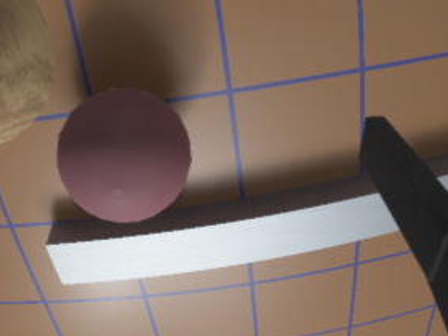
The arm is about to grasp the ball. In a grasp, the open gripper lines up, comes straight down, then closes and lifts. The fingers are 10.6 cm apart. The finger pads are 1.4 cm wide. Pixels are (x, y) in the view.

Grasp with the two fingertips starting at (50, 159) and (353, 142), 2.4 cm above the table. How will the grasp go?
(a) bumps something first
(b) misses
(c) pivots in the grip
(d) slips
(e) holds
e
